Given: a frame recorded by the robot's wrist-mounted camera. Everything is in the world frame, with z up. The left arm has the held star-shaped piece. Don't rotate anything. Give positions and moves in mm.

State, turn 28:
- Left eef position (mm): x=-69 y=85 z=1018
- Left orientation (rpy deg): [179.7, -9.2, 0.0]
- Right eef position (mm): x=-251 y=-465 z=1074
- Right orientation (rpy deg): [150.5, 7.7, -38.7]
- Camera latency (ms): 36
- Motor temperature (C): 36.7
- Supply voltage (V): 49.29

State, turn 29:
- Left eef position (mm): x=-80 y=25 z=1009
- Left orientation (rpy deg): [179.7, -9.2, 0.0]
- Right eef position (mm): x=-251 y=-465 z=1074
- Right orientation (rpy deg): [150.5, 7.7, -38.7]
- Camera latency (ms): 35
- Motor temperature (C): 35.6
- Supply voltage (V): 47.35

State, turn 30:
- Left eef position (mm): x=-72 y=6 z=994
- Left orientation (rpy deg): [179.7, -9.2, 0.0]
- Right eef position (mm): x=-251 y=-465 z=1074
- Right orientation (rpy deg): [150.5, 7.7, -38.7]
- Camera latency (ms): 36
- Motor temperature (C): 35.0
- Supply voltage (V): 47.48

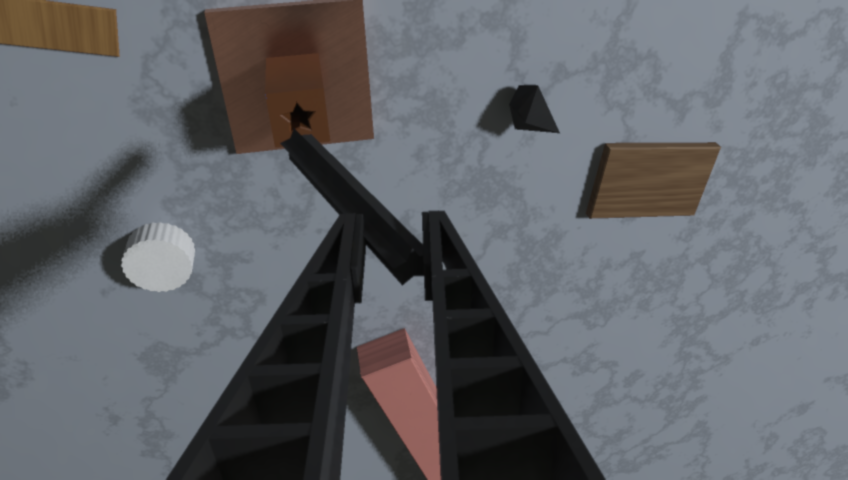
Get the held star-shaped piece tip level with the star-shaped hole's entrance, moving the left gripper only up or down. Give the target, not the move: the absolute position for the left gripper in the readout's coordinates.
x=-72 y=6 z=969

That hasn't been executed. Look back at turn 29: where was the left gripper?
x=-80 y=25 z=1009
